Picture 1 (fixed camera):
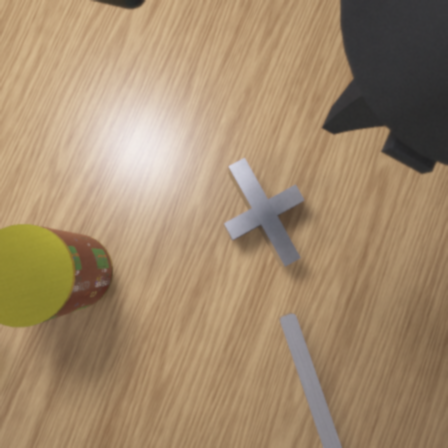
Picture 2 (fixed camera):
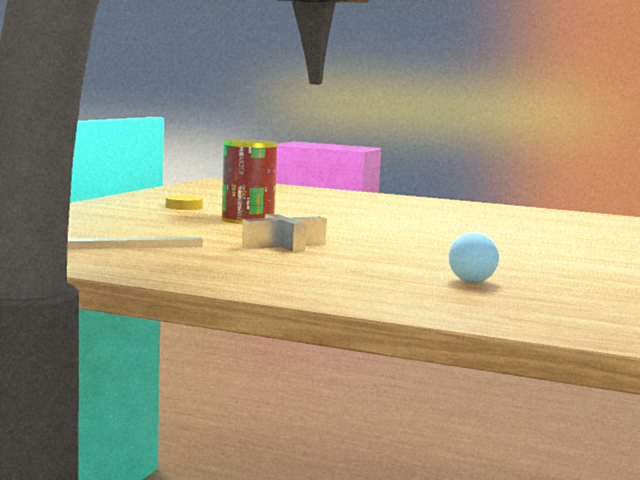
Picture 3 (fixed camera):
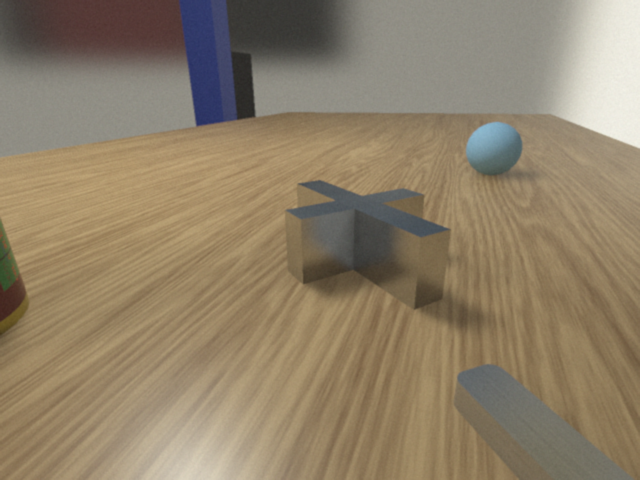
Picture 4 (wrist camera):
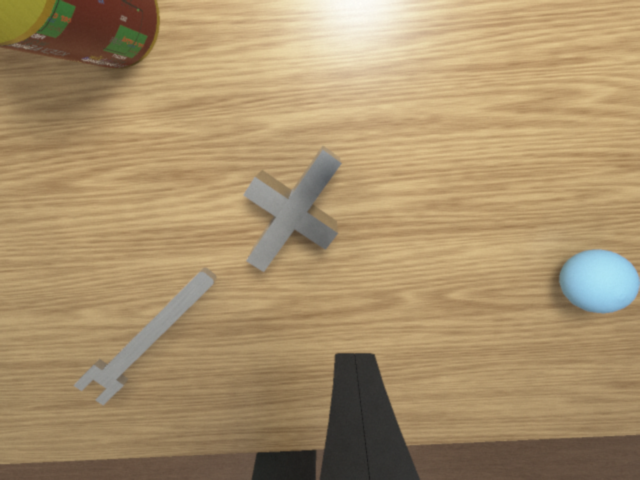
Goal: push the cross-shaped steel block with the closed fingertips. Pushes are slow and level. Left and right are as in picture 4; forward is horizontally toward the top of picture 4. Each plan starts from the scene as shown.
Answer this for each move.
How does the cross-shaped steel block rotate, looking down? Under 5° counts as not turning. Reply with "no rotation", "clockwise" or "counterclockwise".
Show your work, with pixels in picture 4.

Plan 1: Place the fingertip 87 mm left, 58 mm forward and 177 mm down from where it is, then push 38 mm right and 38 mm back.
Center of mass: [293, 208]
Path: [221, 139] to [273, 190]
The line of the push goes through the center of mass.
That leaves almost no lever to turn it.
Answer: no rotation

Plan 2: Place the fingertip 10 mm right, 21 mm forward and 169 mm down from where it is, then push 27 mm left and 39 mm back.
Center of mass: [293, 208]
Path: [350, 191] to [314, 239]
Looking along the push, its line passes 27 mm left of the center of mass.
Pushing on the left turns it clockwise.
Answer: clockwise

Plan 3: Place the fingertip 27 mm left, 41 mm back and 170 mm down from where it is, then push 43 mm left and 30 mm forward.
Center of mass: [293, 208]
Path: [302, 264] to [248, 229]
Looking along the push, its line passes 33 mm left of the center of mass.
Pushing on the left turns it clockwise.
Answer: clockwise

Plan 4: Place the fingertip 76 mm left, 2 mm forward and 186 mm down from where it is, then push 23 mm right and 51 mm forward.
Center of mass: [293, 208]
Path: [243, 209] to [268, 144]
Looking along the push, its line passes 37 mm left of the center of mass.
Pushing on the left turns it clockwise.
Answer: clockwise

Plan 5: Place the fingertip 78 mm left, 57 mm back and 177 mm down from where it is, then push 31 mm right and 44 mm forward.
Center of mass: [293, 208]
Path: [244, 278] to [278, 229]
The line of the push goes through the center of mass.
That leaves almost no lever to turn it.
Answer: no rotation

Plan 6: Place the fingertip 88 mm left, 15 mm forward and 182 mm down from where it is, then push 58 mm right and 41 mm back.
Center of mass: [293, 208]
Path: [227, 195] to [300, 243]
Looking along the push, its line passes 22 mm right of the center of mass.
Pushing on the right turns it counterclockwise.
Answer: counterclockwise

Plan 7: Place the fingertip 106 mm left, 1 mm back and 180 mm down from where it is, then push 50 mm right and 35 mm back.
Center of mass: [293, 208]
Path: [206, 214] to [269, 254]
Looking along the push, its line passes 45 mm right of the center of mass.
Pushing on the right turns it counterclockwise.
Answer: counterclockwise

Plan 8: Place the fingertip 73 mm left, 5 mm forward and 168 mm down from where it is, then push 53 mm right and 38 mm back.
Center of mass: [293, 208]
Path: [242, 211] to [311, 256]
Looking along the push, its line passes 22 mm right of the center of mass.
Pushing on the right turns it counterclockwise.
Answer: counterclockwise
